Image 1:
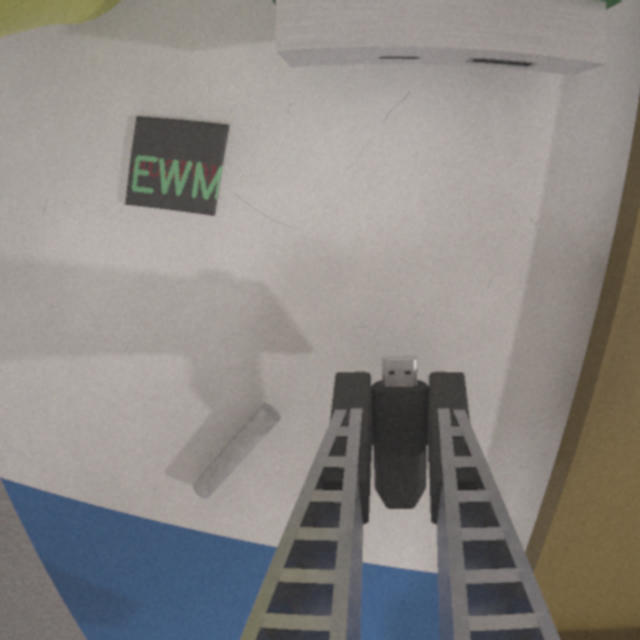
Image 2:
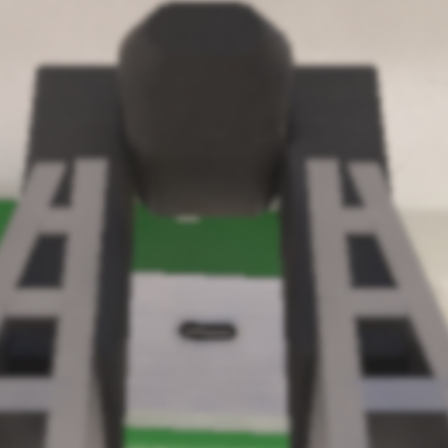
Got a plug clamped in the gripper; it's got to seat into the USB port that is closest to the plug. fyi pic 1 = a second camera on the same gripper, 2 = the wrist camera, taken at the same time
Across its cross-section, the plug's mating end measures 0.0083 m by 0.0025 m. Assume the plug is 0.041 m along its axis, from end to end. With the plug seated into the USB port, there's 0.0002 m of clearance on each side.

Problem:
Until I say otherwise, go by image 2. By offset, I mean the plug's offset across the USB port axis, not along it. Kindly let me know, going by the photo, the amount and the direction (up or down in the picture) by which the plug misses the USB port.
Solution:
Down, 3.0 mm
